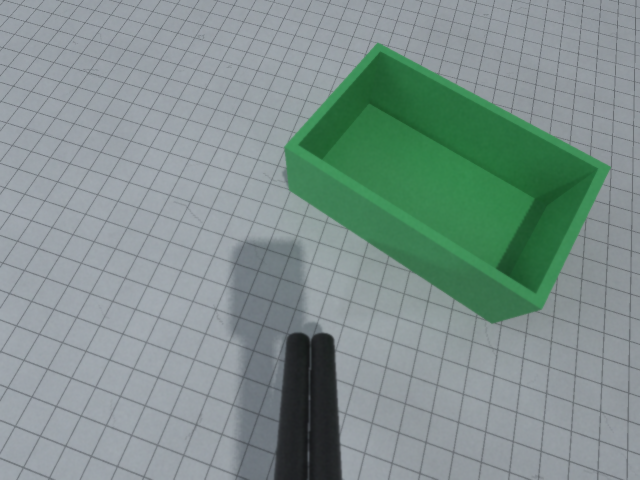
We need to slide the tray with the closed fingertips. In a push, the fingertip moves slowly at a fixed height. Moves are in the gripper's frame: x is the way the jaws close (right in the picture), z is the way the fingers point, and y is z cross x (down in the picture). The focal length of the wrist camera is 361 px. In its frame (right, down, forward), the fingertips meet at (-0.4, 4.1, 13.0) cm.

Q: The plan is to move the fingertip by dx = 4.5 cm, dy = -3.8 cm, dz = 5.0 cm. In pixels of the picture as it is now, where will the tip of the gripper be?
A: (419, 201)

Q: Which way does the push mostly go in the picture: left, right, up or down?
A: up

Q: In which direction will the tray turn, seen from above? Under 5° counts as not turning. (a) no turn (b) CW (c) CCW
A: a
